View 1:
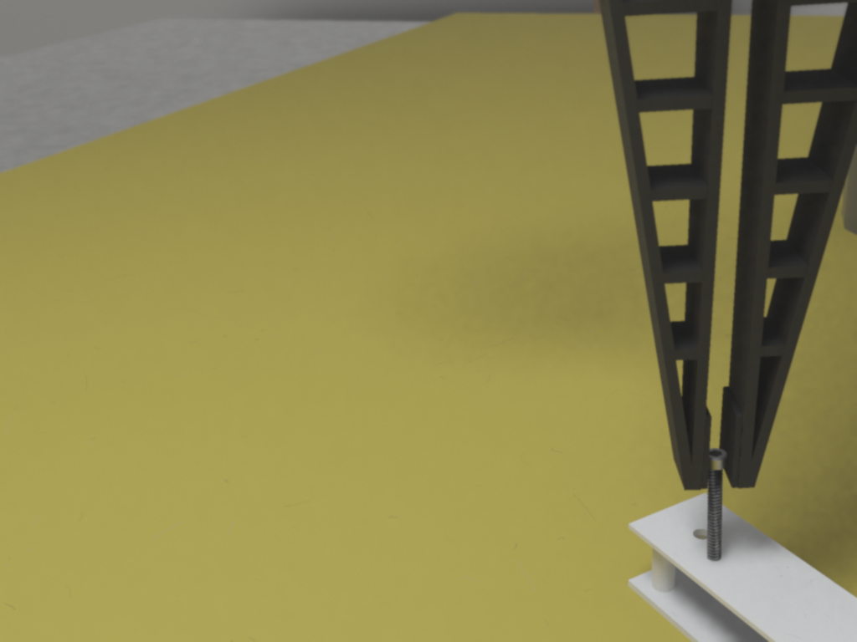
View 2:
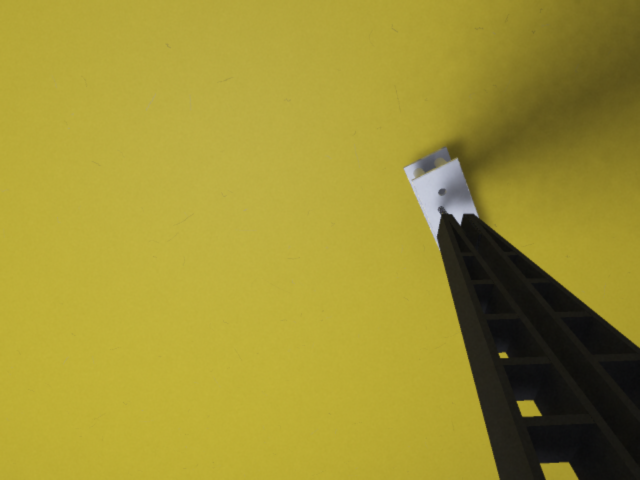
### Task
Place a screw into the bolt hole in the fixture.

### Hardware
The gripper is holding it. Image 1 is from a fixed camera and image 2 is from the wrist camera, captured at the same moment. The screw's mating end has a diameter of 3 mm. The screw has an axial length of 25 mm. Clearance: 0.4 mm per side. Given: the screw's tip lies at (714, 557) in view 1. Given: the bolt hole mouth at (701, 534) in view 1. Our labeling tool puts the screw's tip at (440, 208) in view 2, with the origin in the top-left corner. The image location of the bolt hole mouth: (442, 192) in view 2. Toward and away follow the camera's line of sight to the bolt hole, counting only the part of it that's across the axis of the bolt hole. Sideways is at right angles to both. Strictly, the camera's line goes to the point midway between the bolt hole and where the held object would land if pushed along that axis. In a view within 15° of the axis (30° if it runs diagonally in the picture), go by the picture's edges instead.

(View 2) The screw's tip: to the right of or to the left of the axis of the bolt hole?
Left
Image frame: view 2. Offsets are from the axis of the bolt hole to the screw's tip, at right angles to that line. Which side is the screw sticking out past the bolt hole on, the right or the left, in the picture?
left
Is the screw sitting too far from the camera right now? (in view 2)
Yes
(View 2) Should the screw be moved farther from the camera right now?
No
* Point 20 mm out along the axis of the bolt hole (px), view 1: (705, 453)
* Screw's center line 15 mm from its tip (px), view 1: (714, 495)
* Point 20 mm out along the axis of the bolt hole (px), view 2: (457, 212)
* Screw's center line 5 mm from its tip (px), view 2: (443, 213)
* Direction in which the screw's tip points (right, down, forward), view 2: [-0.03, -0.49, 0.87]
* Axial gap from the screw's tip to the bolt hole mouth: 0.2 mm
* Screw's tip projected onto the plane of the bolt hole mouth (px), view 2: (440, 208)
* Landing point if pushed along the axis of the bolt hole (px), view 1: (714, 558)
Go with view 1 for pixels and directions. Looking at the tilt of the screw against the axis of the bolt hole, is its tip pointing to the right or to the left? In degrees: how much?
1 deg right
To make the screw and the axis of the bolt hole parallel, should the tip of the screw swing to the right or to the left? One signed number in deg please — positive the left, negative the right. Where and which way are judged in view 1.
1
